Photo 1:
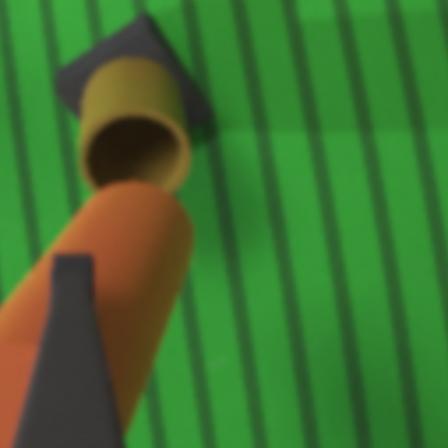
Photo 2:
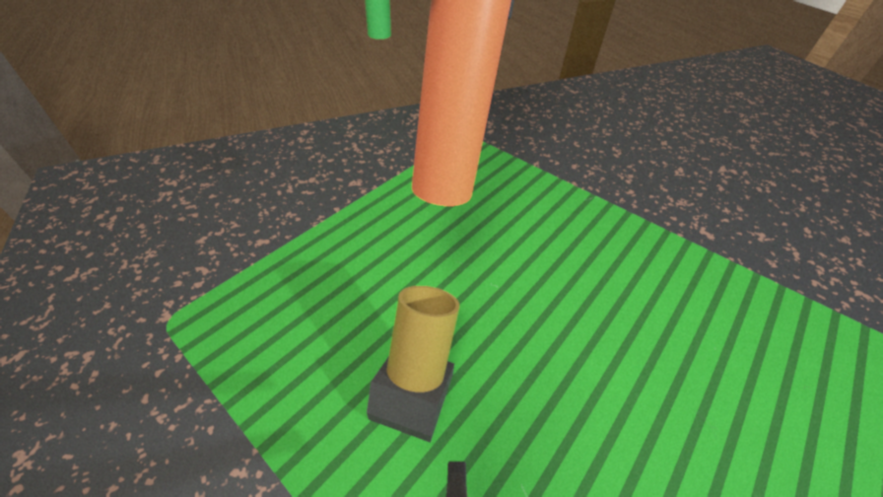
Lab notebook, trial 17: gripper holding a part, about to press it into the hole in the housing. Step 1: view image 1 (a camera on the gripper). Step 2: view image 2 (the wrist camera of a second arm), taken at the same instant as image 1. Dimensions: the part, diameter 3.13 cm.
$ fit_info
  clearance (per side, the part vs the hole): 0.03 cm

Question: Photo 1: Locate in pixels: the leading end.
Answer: x=134, y=238

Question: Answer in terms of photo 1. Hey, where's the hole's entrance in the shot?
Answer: x=134, y=159

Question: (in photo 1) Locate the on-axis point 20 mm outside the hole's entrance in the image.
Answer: x=135, y=185

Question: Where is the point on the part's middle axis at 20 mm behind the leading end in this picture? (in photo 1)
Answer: x=121, y=262

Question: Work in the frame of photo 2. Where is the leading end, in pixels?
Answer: x=441, y=190

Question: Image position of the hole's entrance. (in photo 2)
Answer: x=429, y=300

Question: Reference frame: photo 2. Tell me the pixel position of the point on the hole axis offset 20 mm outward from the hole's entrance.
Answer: x=435, y=269

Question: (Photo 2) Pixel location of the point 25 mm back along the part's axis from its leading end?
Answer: x=448, y=144

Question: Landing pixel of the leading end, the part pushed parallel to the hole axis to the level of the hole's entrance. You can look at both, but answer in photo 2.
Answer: x=420, y=303

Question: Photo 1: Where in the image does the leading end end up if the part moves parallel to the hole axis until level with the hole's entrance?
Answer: x=131, y=139

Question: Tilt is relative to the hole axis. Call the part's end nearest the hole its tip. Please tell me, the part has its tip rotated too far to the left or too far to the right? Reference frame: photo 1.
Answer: Too far to the right.

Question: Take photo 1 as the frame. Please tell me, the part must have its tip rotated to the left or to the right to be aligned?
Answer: To the left.

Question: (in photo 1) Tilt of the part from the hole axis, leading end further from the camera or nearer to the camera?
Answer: further

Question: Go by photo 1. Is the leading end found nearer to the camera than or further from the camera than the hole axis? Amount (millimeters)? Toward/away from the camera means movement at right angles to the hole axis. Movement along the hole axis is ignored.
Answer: 7.1 mm nearer

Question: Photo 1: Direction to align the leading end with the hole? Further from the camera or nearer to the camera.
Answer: further

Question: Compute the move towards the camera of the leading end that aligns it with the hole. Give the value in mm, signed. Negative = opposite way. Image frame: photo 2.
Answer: -5.5

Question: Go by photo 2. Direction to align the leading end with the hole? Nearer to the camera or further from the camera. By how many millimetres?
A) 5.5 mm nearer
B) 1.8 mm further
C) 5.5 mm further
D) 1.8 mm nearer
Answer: C
